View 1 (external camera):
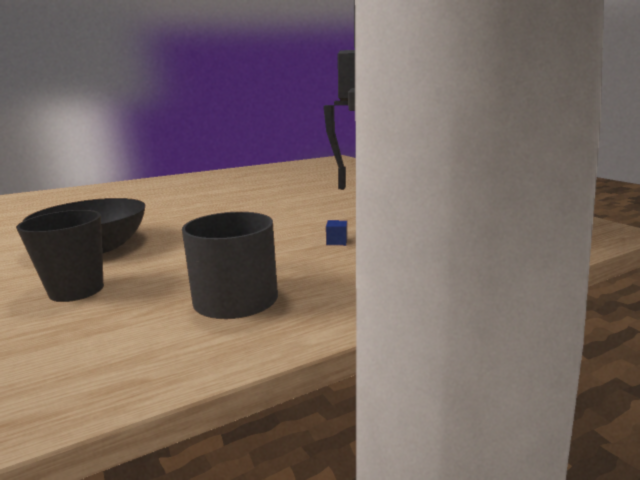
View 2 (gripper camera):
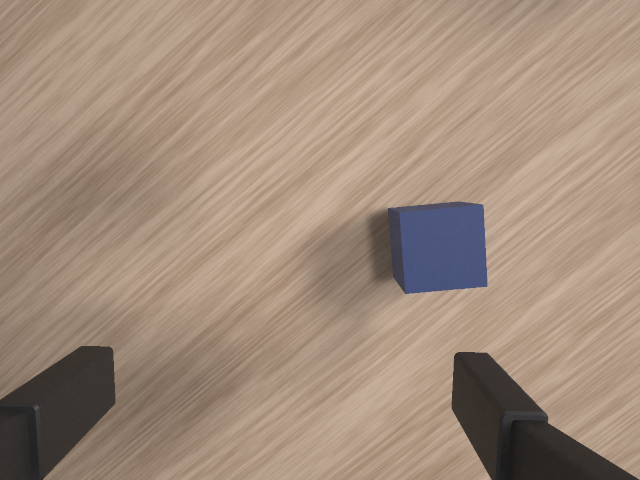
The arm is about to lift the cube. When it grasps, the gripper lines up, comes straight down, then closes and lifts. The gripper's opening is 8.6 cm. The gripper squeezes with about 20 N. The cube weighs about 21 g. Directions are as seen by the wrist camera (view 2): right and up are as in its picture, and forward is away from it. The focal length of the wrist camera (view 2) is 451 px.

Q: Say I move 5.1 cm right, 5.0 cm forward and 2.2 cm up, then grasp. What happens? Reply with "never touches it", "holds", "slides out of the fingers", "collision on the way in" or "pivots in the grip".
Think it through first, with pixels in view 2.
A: Open fingertips: (314, 274) and (551, 277)
Their height above the table: 2.0 cm
Way in: clear.
The fingers overlap it by 0.9 cm from their tips.
Width at the pads: 2.8 cm
Once gripped, the pads press on it head-on.
Weight: about 21 g
Center of mass: (433, 244), 1.1 cm horizontally from the middle of where it's gripped
The pads can hold that.
Answer: holds
